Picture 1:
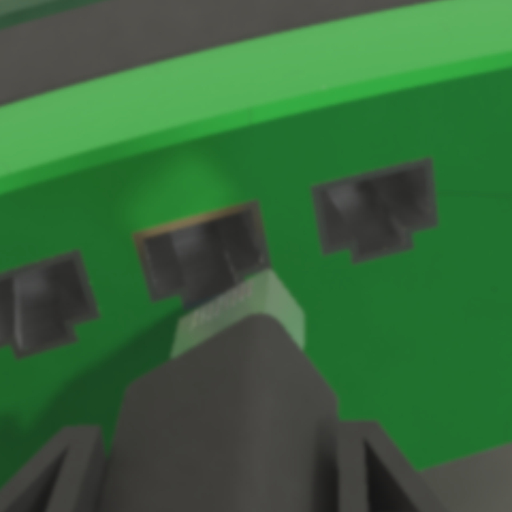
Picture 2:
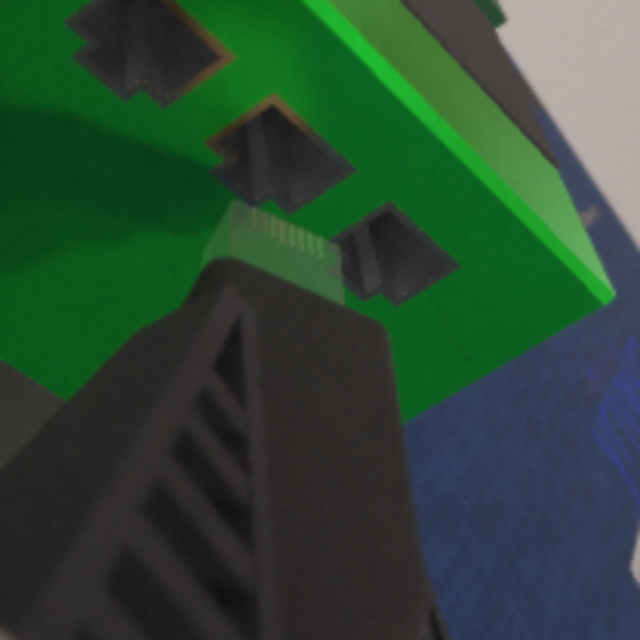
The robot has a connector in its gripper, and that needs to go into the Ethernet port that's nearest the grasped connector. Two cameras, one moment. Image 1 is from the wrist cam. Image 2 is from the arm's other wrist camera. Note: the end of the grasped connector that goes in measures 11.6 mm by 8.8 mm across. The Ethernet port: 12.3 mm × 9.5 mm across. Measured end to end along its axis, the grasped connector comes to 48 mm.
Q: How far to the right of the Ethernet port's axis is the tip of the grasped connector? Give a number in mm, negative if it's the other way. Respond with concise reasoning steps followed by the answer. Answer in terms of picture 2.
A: Leading end at [271, 247], Ethernet port at [282, 156]
Gap along the axis ≈ 8.5 mm
Pushed straight in, it lands at [263, 186]
Its miss has a component of 22.9 px to the left
Scale that way ≈ 9.63 px/mm
Offset = 22.9 / 9.63 = 2.4 mm
=> -2.4
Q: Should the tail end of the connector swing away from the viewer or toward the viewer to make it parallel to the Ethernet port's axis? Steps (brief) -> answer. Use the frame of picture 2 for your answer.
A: If it were straight, the connector would be seen about 47° from end-on
It's seen about 33° from end-on
Its tail end leans 47 - 33 = 14° toward the viewer, so its leading end points away from the viewer
=> away
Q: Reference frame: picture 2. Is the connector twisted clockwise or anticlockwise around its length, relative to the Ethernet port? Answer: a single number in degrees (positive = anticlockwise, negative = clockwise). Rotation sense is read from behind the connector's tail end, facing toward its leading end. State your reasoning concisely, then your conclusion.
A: Across its leading end, its midline runs from [218, 223] to [323, 270]
Matched to the Ethernet port, that would run from [233, 206] to [308, 286]
So it's rolled about 24° anticlockwise
=> 24
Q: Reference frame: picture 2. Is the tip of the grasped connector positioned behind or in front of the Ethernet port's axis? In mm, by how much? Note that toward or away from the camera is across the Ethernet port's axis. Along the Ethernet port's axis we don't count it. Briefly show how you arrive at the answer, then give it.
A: Picture 2: leading end at [271, 247], Ethernet port at [282, 156]
Picture 1: leading end at [241, 315], Ethernet port at [203, 251]
Let g be the gap along the axis, d the offset away from picture 2's camera, and s the offset to the right in picture 2
s ≈ -2.4 mm
In picture 2 it looks 8.5 mm out along the axis: 0.67 g + 0.74 d + 0.01 s = 8.5
In picture 1 it looks 1.6 mm across the axis (right is positive): 0.8 d + 0.6 s = 1.6
Solving: g = 8.5 mm, d = 3.8 mm
=> behind, 3.8 mm
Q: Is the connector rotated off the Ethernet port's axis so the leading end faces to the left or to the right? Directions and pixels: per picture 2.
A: right
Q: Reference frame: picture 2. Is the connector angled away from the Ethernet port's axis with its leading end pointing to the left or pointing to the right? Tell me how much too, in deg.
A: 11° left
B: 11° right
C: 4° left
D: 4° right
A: D
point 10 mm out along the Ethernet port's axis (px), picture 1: [219, 296]
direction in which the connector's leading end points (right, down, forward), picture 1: [-0.04, -0.61, 0.79]
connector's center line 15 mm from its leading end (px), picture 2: [270, 346]
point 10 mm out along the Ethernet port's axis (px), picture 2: [293, 227]
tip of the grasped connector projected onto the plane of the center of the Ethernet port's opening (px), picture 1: [227, 277]
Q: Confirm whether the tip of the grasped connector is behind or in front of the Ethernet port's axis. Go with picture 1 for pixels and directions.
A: behind
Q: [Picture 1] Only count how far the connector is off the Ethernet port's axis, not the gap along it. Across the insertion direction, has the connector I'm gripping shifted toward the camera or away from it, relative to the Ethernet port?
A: It has shifted away from the camera.
